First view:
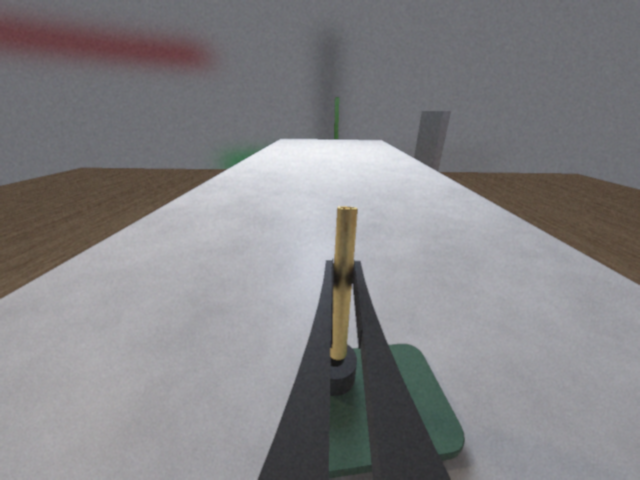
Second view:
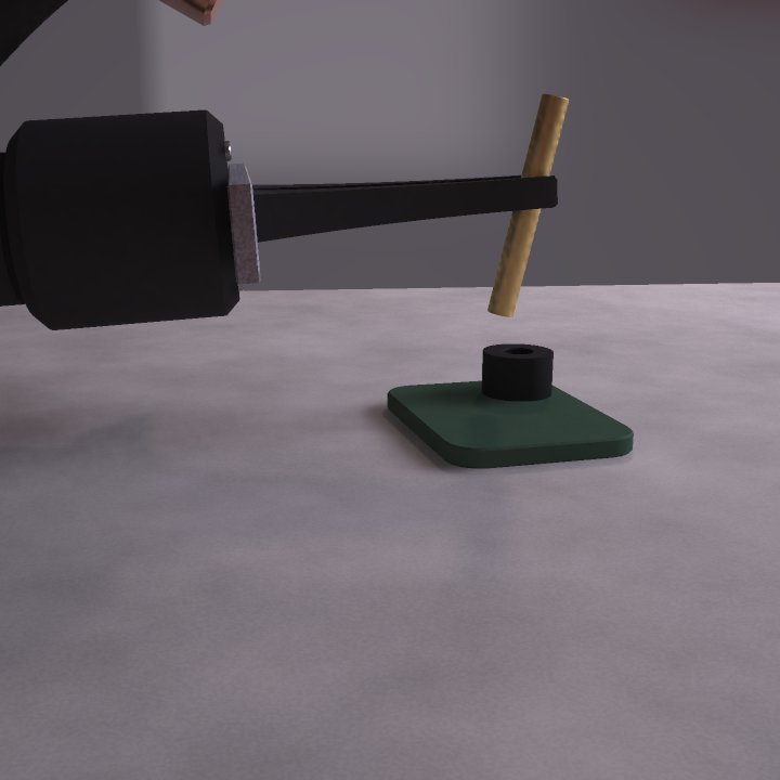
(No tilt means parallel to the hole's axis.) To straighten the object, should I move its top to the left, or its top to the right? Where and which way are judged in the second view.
Top to the left
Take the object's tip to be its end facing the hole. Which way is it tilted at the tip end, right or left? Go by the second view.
left
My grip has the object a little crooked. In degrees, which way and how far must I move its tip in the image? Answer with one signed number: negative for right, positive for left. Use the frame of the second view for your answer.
-12.2°
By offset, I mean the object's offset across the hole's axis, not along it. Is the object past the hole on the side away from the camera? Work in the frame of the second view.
No
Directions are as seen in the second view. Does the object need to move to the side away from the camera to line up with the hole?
Yes
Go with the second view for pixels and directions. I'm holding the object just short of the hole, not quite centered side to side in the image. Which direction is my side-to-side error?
Leftward.
